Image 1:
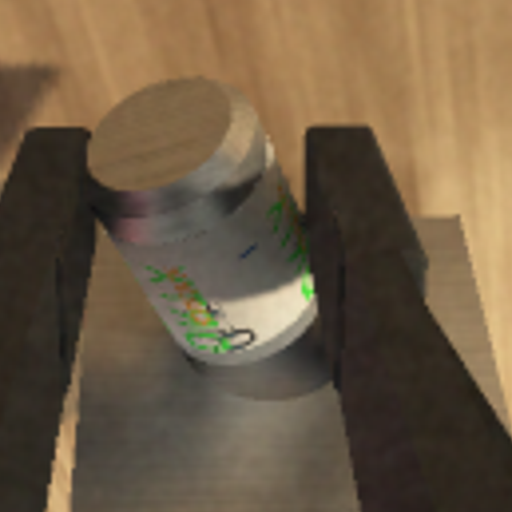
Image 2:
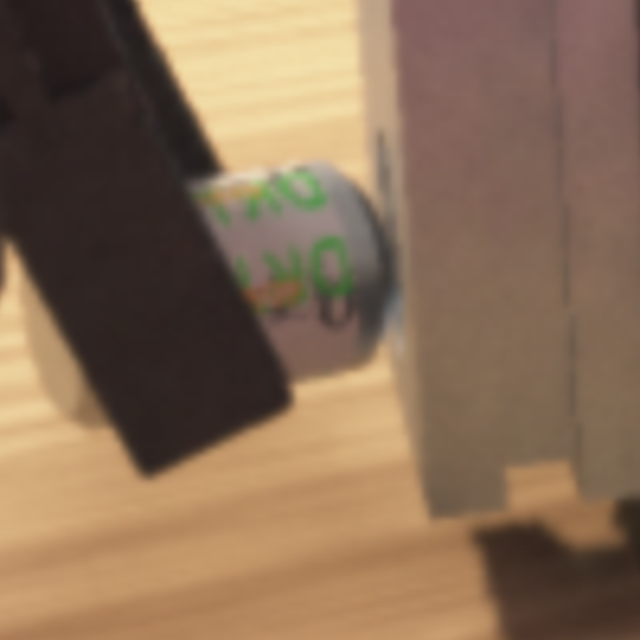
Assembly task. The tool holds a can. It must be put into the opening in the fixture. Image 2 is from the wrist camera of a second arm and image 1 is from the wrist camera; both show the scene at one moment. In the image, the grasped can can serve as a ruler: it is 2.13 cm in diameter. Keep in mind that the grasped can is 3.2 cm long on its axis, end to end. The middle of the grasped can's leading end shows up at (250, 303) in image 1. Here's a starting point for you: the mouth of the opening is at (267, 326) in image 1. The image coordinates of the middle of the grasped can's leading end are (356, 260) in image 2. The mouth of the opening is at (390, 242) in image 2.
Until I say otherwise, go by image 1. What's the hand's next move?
Swing the can's back end 20° to the right and 3° further from the camera, pivoting on its leading end. Shift the can 2.2 mm to the right. Then guide it straight in.
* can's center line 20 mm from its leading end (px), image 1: (195, 201)
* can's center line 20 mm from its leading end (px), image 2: (166, 301)
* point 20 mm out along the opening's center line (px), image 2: (189, 263)
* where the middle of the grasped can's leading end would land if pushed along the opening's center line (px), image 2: (393, 256)
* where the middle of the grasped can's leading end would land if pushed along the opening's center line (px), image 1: (250, 321)
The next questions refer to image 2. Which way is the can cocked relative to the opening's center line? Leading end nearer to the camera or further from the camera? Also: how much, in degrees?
19° further
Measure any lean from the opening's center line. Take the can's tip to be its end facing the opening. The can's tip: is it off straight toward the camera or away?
Away, by 19°.
